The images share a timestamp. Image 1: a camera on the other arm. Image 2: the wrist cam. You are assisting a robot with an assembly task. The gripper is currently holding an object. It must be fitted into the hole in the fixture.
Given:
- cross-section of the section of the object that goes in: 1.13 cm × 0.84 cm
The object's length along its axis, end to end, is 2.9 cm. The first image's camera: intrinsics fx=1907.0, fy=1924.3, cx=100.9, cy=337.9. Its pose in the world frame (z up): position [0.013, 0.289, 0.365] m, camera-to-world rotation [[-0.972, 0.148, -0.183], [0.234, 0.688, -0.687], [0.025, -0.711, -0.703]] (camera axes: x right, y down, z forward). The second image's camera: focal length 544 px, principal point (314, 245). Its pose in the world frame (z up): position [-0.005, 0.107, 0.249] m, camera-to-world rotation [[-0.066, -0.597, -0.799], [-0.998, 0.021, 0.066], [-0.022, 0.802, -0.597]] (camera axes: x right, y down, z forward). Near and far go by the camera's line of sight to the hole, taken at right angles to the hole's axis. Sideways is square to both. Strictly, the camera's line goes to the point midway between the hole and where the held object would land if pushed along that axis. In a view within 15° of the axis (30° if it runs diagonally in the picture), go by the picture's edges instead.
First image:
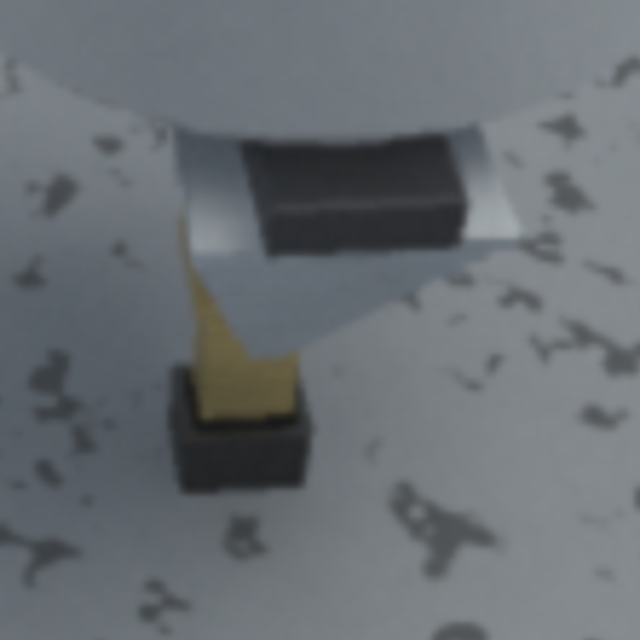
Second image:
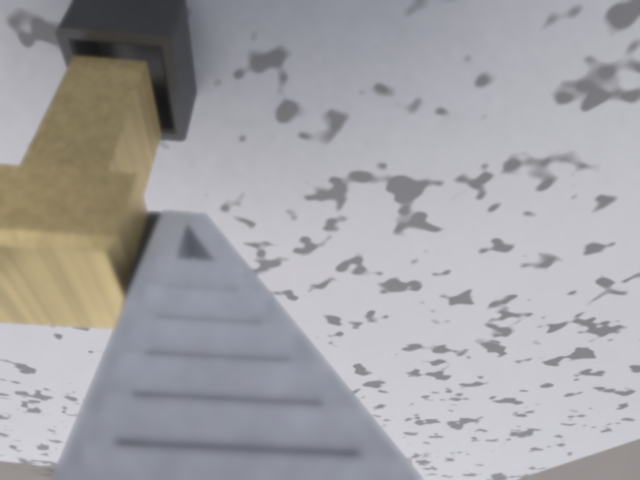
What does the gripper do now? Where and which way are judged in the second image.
It's lined up and straight, so slide it straight in.
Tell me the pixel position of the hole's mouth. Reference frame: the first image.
(241, 399)
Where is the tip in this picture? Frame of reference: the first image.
(241, 392)
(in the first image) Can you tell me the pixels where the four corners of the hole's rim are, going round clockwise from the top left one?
(185, 373), (285, 367), (298, 425), (195, 431)
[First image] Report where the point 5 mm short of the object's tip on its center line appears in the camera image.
(243, 364)
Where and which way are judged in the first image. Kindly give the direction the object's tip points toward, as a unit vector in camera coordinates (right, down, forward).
[-0.02, 0.71, 0.71]
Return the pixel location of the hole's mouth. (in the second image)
(126, 90)
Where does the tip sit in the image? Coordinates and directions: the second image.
(121, 96)
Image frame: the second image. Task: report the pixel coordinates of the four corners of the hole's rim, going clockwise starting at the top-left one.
(72, 41), (158, 48), (173, 131), (99, 126)
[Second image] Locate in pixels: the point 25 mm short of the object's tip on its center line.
(59, 259)
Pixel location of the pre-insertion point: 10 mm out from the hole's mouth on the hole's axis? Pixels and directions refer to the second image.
(106, 144)
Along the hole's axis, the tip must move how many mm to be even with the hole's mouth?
1.5 mm
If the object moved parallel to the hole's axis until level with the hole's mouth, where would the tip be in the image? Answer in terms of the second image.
(123, 88)
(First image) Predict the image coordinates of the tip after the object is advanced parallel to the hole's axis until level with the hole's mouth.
(240, 401)
